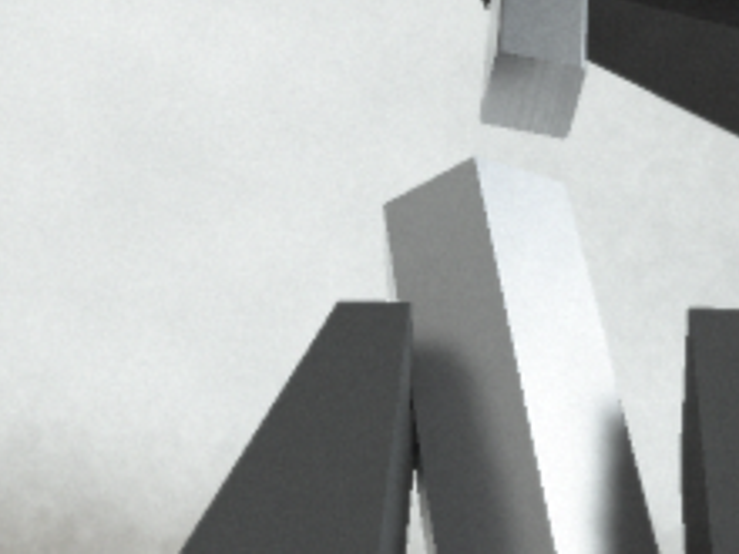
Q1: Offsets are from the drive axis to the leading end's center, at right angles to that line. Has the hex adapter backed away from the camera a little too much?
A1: Yes
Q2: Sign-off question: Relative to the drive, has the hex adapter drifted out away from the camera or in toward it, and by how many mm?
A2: Out away from the camera, 1.7 mm
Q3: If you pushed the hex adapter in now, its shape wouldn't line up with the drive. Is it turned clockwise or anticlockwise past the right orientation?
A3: It's turned anticlockwise past it.
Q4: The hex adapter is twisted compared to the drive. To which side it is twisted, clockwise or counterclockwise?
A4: Counterclockwise
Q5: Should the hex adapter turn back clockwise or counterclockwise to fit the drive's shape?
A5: clockwise
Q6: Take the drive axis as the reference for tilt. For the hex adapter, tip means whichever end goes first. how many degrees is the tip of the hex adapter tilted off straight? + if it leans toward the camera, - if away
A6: +5°
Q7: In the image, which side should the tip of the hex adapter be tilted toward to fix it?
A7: Right
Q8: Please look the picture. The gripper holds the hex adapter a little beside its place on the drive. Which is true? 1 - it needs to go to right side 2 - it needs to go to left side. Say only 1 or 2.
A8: 1
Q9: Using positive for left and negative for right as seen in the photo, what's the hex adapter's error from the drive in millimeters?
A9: +3.2 mm
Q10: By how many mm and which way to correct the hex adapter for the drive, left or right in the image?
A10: 3.2 mm right
